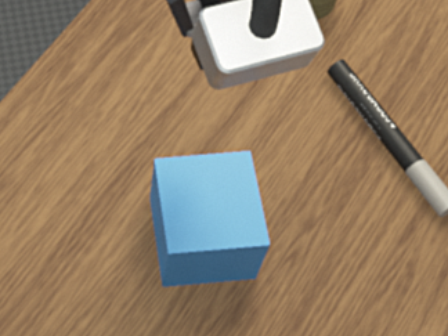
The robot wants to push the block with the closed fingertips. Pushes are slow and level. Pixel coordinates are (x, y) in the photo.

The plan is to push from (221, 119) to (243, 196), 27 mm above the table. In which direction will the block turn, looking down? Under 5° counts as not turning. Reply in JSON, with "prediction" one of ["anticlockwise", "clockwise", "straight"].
{"prediction": "clockwise"}
